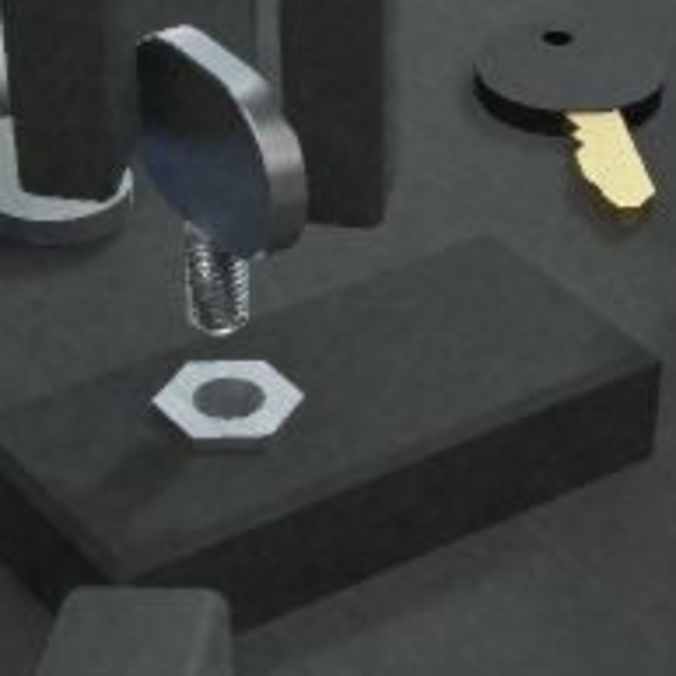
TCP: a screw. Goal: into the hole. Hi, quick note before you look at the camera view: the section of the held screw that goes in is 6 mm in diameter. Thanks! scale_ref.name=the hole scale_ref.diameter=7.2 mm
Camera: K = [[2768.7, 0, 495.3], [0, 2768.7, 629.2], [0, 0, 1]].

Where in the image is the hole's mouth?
[228, 398]

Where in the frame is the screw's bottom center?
[218, 318]

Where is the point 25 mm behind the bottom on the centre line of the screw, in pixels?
[211, 84]

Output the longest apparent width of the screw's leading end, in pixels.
60 px

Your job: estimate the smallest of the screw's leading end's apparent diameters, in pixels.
33 px

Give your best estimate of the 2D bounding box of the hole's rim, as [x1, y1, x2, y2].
[191, 377, 265, 419]

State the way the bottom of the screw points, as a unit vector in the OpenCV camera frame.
[-0.04, 0.77, 0.64]

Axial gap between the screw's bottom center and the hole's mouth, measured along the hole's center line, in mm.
8.0 mm

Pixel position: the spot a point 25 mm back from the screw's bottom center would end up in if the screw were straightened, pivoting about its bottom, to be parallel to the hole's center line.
[211, 84]

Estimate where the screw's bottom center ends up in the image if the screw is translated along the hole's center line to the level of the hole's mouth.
[220, 387]
